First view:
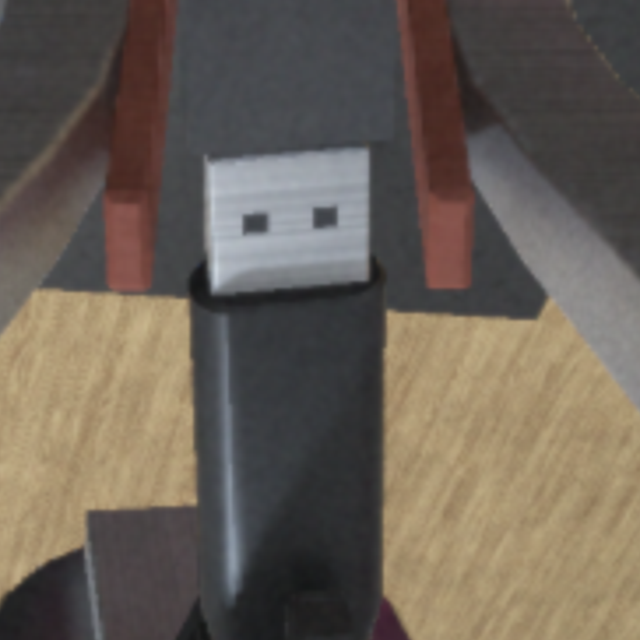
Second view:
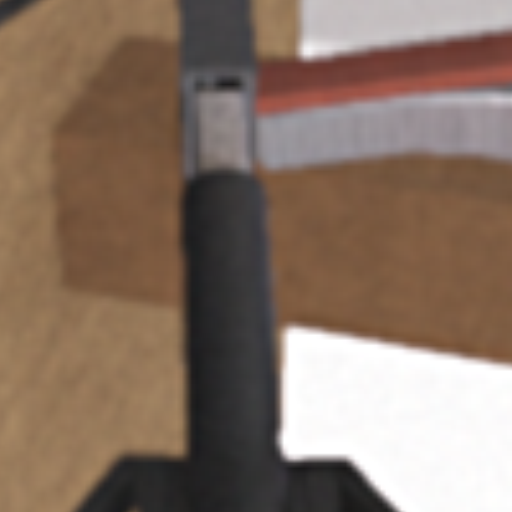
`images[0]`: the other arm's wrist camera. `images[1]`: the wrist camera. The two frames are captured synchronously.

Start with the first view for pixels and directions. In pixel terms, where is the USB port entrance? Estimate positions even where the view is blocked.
[285, 121]
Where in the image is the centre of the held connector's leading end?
[285, 139]
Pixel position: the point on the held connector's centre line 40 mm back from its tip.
[291, 554]
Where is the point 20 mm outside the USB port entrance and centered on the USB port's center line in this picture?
[287, 341]
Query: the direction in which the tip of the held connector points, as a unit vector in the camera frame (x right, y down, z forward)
[-0.02, -0.90, -0.43]
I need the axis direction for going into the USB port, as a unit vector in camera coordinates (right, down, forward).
[-0.01, -0.90, -0.43]
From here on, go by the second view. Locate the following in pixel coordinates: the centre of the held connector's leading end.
[218, 138]
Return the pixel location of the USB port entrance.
[218, 128]
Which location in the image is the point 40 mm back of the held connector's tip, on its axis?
[233, 461]
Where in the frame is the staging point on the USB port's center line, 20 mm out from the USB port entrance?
[225, 274]
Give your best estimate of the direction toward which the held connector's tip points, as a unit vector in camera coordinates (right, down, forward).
[0.00, -0.80, 0.60]
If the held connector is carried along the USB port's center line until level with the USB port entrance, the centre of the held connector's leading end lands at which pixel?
[218, 128]
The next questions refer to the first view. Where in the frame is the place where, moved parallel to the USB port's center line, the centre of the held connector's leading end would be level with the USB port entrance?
[285, 121]
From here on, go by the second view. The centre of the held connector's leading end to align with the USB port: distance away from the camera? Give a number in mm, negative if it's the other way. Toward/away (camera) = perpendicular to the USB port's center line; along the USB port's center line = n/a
0.0
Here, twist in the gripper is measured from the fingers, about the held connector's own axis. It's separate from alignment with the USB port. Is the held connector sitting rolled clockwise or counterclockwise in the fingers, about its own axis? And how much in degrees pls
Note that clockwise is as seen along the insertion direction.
counterclockwise, 2 degrees
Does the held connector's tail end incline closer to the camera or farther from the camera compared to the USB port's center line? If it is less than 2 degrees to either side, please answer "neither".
neither
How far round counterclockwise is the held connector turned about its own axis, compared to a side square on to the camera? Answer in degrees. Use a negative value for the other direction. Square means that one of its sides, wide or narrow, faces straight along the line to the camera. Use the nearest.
-2
